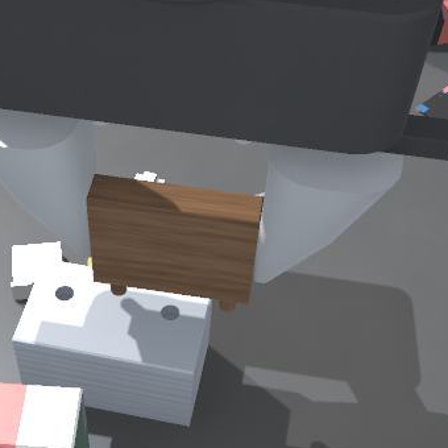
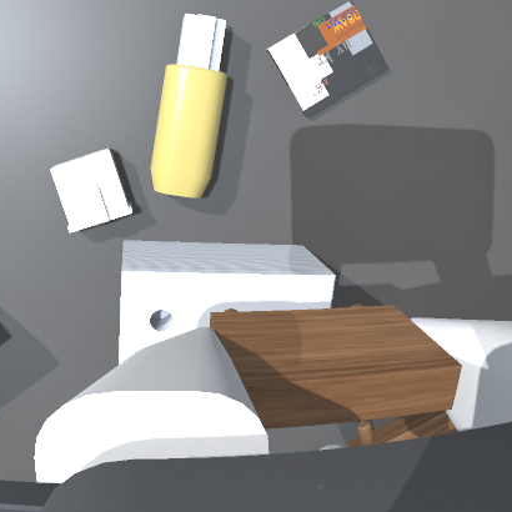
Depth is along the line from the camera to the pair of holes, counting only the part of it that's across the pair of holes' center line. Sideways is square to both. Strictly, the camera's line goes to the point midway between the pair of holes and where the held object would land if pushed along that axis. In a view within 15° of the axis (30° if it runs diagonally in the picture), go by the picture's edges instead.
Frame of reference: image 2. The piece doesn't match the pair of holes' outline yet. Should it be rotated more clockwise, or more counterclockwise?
It should be rotated more clockwise.
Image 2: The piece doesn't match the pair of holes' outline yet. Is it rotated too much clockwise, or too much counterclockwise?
It's rotated too much counterclockwise.
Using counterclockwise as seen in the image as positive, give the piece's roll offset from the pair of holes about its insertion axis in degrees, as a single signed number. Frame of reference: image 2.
2
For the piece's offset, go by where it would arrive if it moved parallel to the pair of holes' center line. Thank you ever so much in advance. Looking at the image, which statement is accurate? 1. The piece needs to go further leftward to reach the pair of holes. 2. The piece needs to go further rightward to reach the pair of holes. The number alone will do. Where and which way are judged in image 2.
1
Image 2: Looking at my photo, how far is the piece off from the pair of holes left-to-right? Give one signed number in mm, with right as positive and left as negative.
+16 mm
